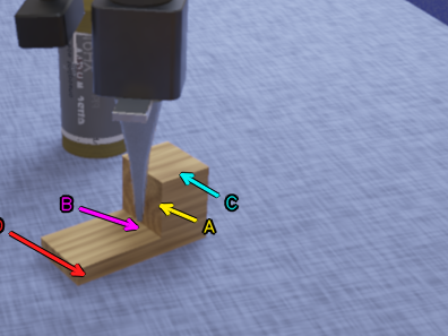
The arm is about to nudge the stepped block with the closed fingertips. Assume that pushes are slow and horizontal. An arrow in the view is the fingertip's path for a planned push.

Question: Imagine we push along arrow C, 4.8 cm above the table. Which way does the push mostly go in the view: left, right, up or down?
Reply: left

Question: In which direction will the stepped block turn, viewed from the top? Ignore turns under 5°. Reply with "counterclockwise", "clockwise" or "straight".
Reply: counterclockwise
